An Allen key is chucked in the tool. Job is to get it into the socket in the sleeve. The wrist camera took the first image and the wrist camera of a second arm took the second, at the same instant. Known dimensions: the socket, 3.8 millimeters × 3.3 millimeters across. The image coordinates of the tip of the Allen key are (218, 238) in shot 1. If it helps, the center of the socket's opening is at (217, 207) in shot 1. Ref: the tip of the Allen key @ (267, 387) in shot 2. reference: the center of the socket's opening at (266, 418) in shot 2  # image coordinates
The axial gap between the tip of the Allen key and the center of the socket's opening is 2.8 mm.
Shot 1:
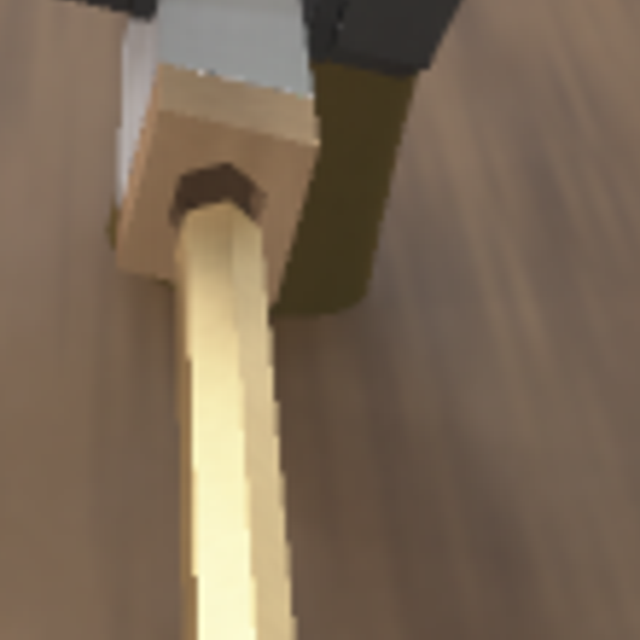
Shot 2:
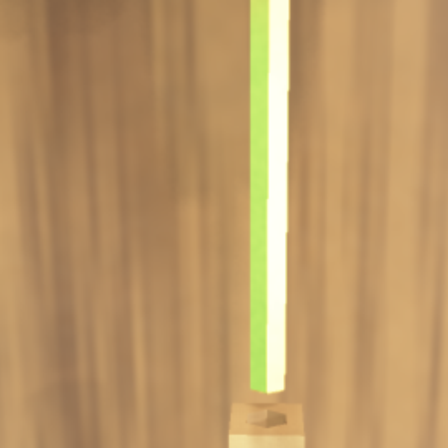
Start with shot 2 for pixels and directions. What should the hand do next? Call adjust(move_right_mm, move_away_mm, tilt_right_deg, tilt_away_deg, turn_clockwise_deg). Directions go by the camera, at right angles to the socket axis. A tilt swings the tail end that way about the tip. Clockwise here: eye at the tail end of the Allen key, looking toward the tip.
adjust(0.0, 0.0, 0, 0, 0)
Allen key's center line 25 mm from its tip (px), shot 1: (235, 596)
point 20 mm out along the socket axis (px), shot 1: (228, 466)
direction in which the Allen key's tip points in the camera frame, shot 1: [0.02, -0.28, 0.96]
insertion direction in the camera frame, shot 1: [0.03, -0.28, 0.96]
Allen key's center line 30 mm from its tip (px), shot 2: (269, 8)
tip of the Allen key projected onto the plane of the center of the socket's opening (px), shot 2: (266, 418)
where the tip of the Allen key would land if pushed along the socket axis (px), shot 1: (216, 207)
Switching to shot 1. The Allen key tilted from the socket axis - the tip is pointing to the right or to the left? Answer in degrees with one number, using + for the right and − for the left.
0
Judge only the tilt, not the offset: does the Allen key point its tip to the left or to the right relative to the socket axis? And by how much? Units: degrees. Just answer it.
0 degrees
